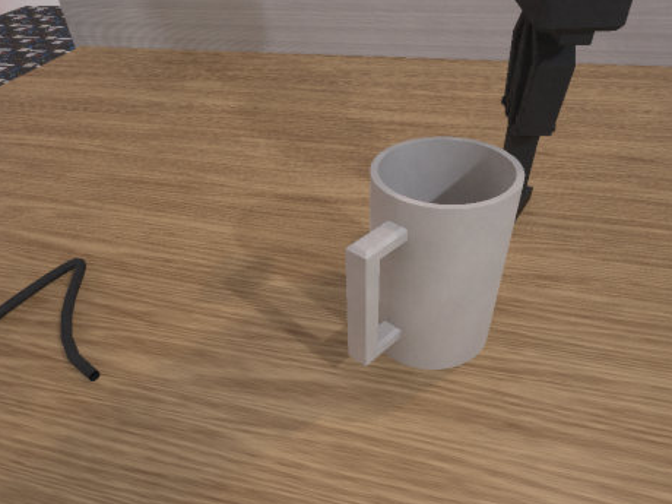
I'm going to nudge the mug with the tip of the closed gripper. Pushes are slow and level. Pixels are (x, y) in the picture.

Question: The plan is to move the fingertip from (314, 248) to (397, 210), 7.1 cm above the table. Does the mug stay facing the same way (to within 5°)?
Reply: No.

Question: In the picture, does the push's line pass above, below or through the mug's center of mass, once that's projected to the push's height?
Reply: Above it

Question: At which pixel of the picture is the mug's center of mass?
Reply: (427, 271)

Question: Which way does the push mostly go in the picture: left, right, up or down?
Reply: right
